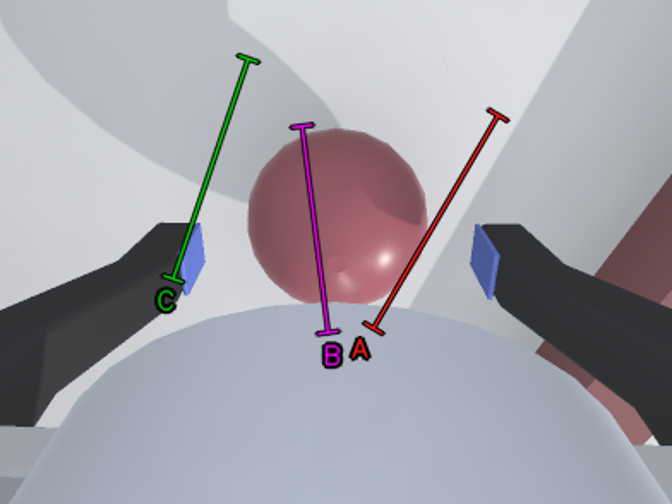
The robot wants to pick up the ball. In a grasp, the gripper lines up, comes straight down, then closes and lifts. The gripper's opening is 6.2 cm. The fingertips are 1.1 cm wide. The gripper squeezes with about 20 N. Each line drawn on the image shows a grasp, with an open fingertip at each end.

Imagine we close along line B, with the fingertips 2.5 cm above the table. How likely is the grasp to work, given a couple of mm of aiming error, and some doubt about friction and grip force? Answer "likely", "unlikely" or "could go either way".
likely
